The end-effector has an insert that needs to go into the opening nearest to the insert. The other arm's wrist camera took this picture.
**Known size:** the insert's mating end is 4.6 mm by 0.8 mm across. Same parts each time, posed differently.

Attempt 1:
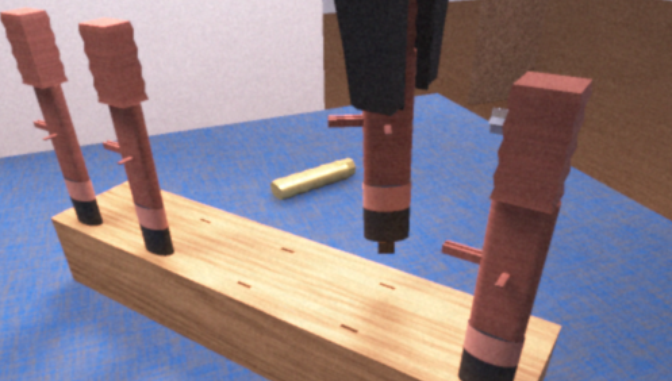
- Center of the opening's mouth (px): [387, 286]
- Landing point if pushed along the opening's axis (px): [384, 284]
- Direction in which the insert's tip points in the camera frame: [0.07, 0.76, 0.64]

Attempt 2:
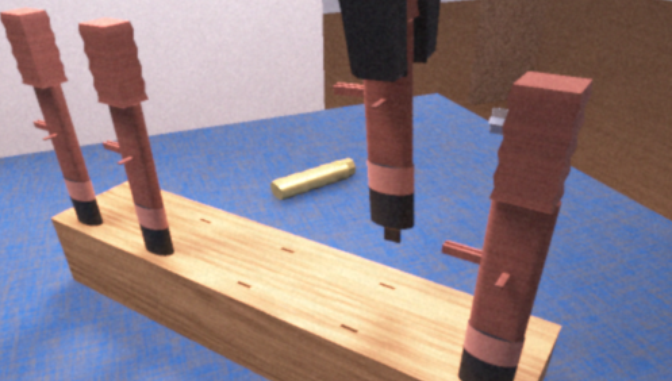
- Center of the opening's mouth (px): [387, 286]
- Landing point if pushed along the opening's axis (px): [389, 292]
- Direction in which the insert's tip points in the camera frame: [0.11, 0.79, 0.60]

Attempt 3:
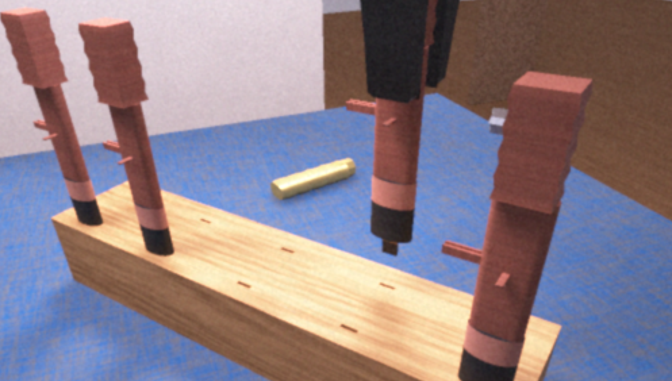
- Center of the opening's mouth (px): [387, 286]
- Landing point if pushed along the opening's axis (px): [387, 286]
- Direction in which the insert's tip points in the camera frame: [0.03, 0.81, 0.58]

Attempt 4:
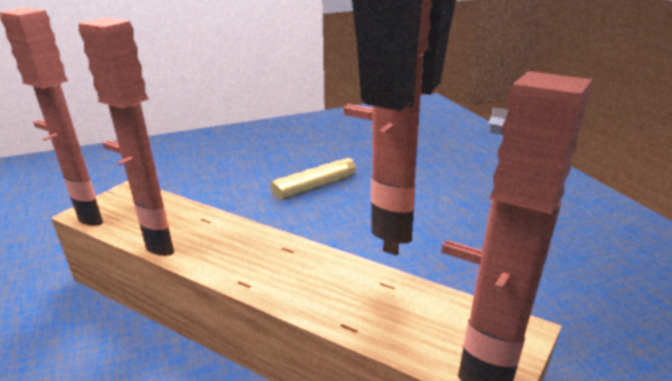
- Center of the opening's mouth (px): [387, 286]
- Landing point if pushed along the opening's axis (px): [388, 281]
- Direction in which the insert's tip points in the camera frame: [0.06, 0.78, 0.62]

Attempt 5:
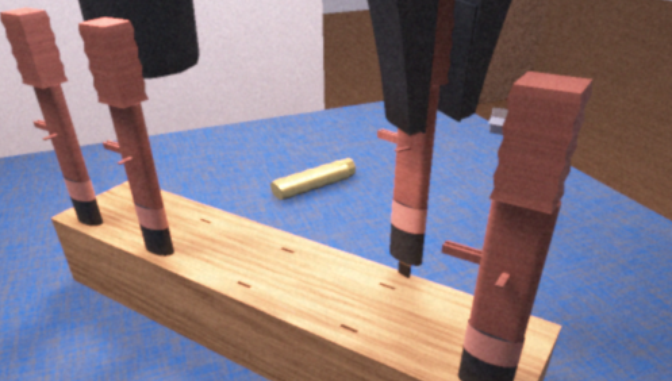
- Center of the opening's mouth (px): [387, 286]
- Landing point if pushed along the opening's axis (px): [403, 276]
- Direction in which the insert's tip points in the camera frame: [0.01, 0.87, 0.49]

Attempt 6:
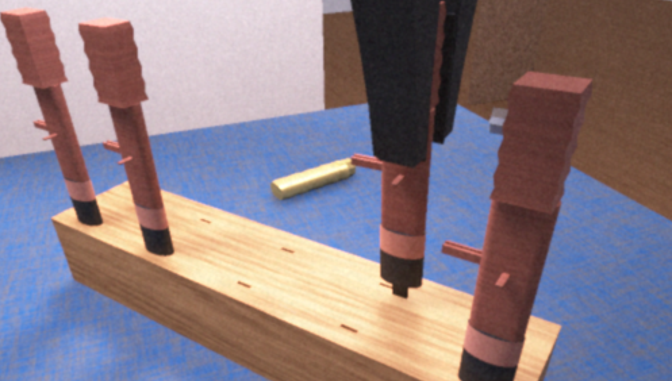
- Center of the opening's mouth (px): [387, 286]
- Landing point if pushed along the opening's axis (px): [399, 298]
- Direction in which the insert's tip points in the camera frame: [0.07, 0.78, 0.63]
